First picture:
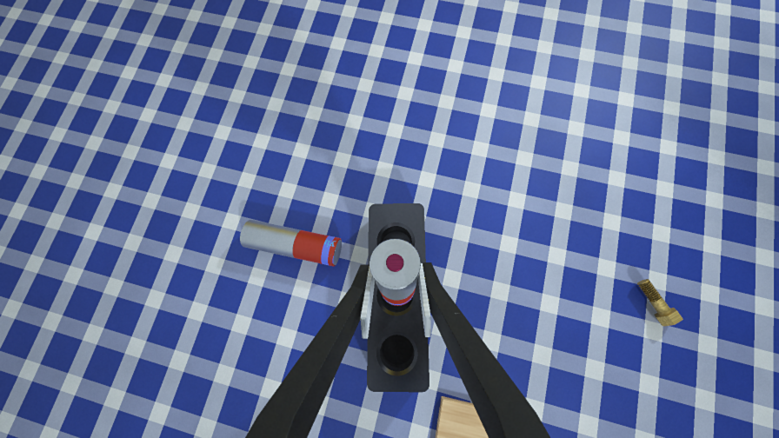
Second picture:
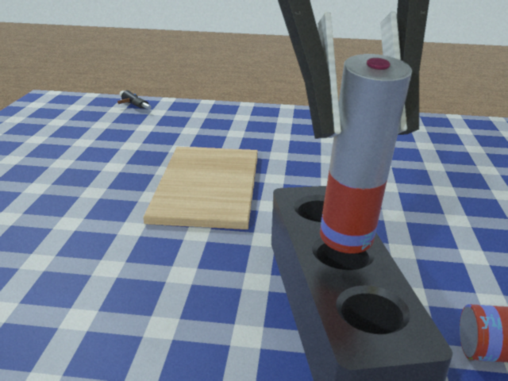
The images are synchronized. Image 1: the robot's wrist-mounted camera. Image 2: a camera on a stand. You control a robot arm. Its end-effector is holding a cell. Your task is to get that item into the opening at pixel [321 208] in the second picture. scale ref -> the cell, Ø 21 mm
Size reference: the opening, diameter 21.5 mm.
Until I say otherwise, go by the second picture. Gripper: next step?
Swing the cell's tail end 2.2 degrees left and 7.1 degrees to the far side, pivoting on its tip. Move the cell 11.9 mm left and 37.5 mm to the far side. Then guide it straight in.
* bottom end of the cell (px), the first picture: x=397, y=288
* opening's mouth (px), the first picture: x=396, y=353
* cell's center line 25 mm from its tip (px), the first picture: x=396, y=281
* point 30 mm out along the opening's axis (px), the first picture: x=395, y=364
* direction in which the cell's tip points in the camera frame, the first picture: [0.04, 0.35, 0.94]
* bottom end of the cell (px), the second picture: x=346, y=235
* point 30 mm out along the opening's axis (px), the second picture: x=326, y=148
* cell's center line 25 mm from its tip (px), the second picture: x=356, y=183
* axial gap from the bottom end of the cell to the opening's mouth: 10.4 mm
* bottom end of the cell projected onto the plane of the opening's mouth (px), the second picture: x=344, y=257
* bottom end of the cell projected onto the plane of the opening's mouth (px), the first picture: x=397, y=288
